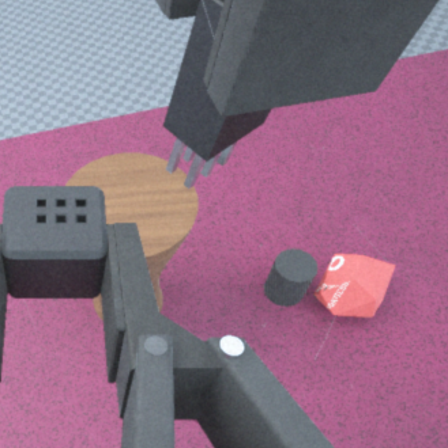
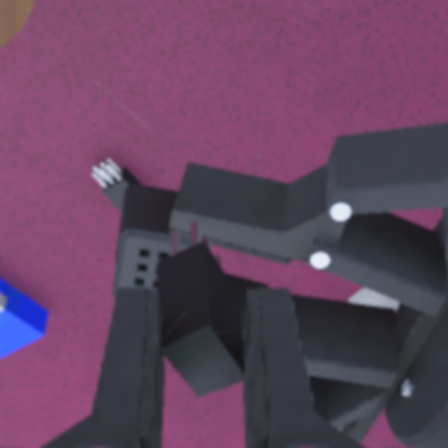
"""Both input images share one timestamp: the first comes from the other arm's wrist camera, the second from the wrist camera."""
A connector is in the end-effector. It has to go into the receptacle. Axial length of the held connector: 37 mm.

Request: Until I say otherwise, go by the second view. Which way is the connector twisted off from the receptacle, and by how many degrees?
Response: Counterclockwise, 39.0°
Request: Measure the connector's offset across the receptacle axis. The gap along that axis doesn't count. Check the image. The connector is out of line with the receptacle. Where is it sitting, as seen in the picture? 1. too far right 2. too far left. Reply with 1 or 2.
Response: 1
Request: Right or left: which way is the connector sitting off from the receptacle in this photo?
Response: right
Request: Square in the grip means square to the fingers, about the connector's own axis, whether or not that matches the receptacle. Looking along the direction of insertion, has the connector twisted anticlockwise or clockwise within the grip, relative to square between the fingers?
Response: anticlockwise
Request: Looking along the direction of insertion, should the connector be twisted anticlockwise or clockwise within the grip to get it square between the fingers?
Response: clockwise
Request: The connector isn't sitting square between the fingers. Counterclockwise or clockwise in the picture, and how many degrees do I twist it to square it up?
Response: Clockwise, 27.4°
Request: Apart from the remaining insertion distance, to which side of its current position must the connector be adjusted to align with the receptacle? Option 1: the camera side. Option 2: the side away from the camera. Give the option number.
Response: 2
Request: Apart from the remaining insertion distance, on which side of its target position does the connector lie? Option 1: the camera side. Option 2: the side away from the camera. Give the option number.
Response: 1
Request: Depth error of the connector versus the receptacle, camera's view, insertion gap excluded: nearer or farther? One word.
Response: nearer
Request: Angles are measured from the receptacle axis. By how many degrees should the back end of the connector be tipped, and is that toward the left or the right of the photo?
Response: 1.8°, toward the left.
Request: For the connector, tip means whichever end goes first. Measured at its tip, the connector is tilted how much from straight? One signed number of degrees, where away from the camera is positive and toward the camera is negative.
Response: +1.9°
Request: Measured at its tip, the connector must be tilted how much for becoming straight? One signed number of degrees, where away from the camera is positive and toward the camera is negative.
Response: -1.9°
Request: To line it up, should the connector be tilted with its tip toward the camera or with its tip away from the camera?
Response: Tilt it 1.9° with its tip toward the camera.
